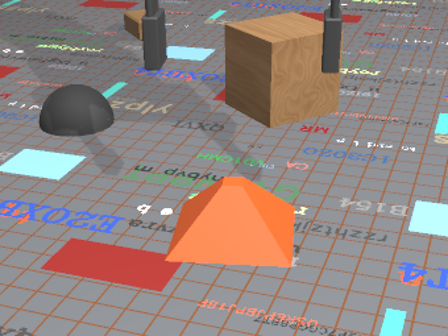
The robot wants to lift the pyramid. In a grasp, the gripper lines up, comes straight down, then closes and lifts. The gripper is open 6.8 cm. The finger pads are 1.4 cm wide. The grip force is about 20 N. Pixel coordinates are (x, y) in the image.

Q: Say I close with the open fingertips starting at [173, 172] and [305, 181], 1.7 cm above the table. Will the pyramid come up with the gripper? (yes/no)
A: no
